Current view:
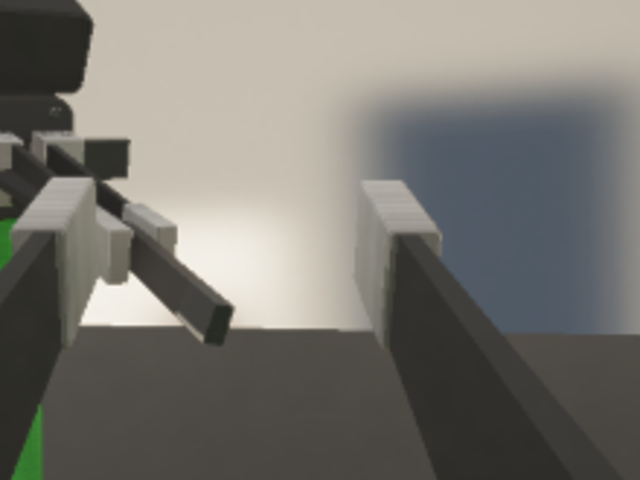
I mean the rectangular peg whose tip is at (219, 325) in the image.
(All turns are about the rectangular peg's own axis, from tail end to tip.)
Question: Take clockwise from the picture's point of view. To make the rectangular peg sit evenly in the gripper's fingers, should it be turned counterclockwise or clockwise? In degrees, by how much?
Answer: Counterclockwise, 15 degrees
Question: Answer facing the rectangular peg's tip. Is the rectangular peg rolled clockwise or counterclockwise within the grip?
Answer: Clockwise
